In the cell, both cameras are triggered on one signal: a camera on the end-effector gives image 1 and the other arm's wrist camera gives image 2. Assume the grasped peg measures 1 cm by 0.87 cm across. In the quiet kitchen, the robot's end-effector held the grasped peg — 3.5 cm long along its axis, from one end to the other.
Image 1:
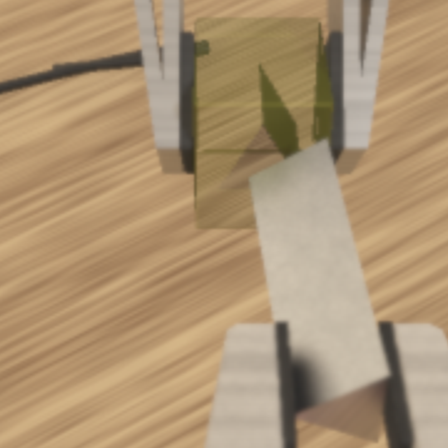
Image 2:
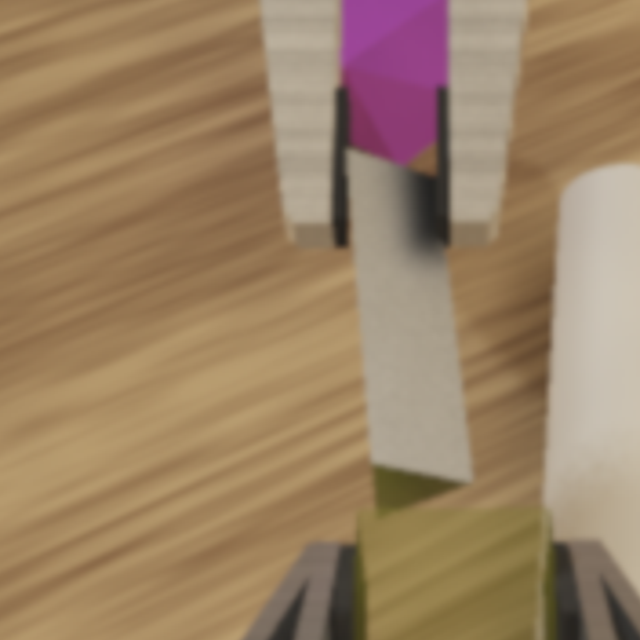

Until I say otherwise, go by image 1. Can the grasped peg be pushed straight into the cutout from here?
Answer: Not yet. Swing the grasped peg's rear end 5° to the left and 6° nearer to the camera, pivoting on its tip. Turn it 30° anticlockwise, as seen from its rear end. Shift the grasped peg 4.3 mm to the left and 1.8 mm further from the camera. Then slide it straight in.
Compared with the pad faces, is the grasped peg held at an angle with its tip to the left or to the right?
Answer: Left
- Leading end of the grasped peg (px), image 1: (298, 174)
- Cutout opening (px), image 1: (261, 169)
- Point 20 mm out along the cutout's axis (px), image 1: (267, 273)
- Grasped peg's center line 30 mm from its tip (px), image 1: (343, 373)
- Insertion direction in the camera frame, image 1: [0.00, -0.62, 0.78]
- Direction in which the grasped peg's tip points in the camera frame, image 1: [-0.09, -0.70, 0.71]
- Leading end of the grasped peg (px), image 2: (407, 489)
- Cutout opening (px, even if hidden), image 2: (454, 546)
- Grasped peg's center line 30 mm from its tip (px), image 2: (381, 218)
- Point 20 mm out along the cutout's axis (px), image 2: (453, 343)
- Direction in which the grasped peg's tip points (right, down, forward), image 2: [0.10, 0.85, -0.52]
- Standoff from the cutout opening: 4.5 mm
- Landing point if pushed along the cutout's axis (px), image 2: (406, 536)
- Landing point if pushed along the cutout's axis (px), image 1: (296, 153)
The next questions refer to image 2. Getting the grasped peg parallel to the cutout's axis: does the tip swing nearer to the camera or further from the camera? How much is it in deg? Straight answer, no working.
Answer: Further, 6°
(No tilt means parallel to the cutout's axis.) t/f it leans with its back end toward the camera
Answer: false
